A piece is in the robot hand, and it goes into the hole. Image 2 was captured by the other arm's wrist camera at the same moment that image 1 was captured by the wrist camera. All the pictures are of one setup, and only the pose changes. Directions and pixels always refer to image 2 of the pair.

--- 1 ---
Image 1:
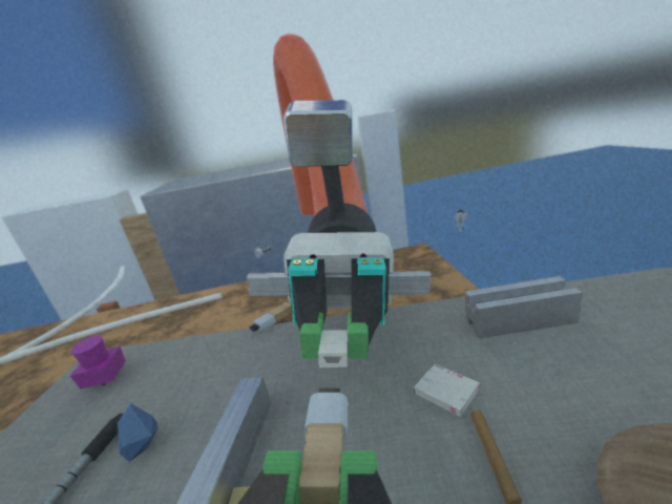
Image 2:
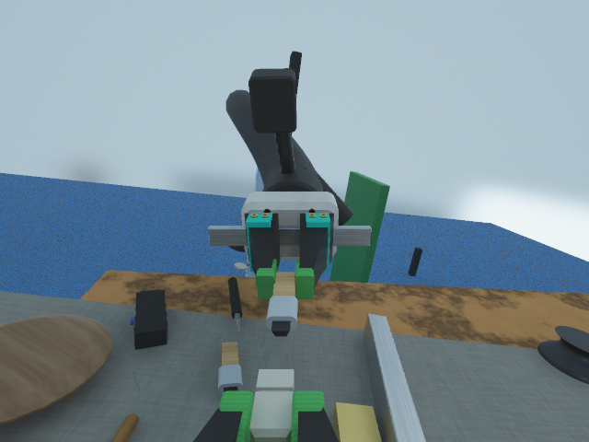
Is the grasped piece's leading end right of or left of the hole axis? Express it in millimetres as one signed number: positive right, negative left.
0
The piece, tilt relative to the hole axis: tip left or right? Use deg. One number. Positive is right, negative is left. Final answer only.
0
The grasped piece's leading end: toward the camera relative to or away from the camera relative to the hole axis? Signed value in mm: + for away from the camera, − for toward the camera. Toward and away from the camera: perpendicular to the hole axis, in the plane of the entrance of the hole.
0
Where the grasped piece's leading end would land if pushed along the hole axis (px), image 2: (276, 376)

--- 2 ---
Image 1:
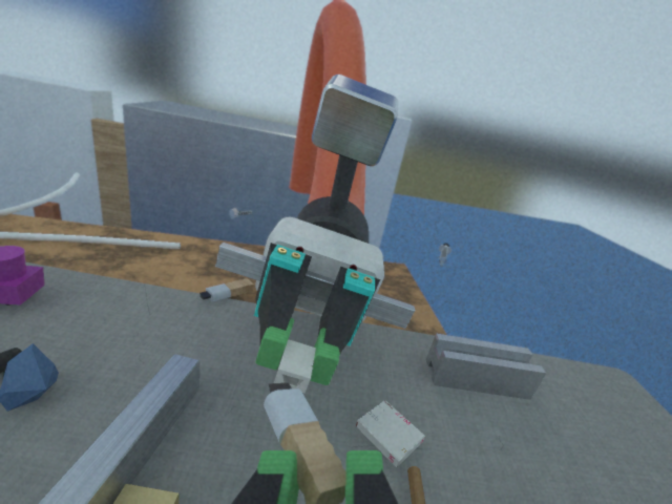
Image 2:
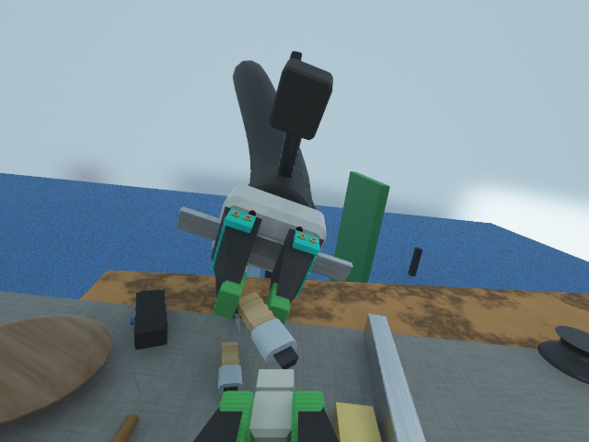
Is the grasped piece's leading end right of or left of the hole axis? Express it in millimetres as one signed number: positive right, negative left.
5
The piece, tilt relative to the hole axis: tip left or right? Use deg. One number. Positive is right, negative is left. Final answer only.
32
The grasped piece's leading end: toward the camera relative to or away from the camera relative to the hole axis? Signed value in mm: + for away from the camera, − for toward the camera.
0
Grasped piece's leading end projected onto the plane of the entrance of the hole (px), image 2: (289, 376)

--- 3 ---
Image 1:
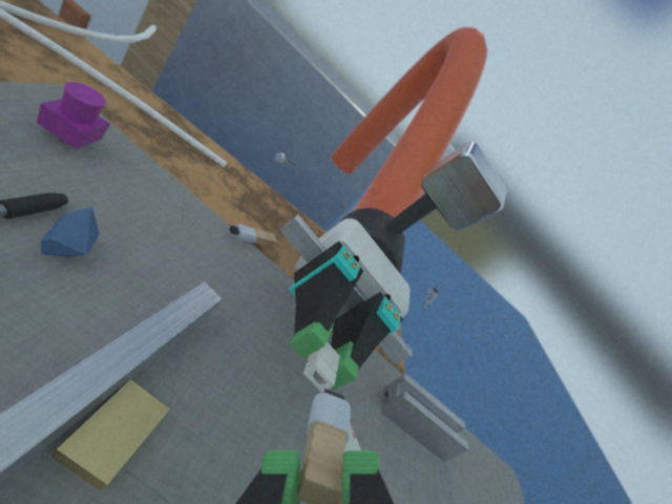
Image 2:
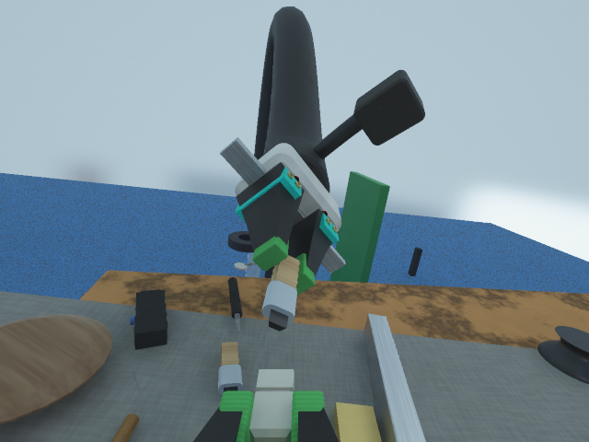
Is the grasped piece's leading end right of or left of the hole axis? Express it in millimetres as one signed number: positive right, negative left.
-2
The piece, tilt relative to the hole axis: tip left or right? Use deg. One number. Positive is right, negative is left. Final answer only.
-3
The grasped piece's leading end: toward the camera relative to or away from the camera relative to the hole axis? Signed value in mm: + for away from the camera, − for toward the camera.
-10
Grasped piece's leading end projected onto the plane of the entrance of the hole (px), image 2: (272, 356)
